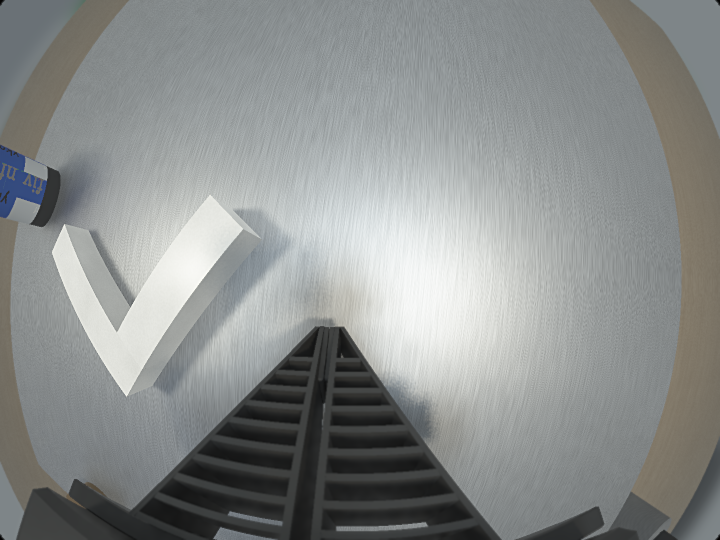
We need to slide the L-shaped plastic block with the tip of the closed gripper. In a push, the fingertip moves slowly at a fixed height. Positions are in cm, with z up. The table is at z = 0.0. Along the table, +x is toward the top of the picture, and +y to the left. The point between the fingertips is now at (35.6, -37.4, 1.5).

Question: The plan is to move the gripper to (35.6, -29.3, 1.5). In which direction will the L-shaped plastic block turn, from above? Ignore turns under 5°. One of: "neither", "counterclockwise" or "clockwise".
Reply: neither

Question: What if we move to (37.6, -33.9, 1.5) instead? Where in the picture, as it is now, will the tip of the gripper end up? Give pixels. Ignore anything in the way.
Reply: (240, 283)

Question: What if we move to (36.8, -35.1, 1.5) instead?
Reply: (268, 304)
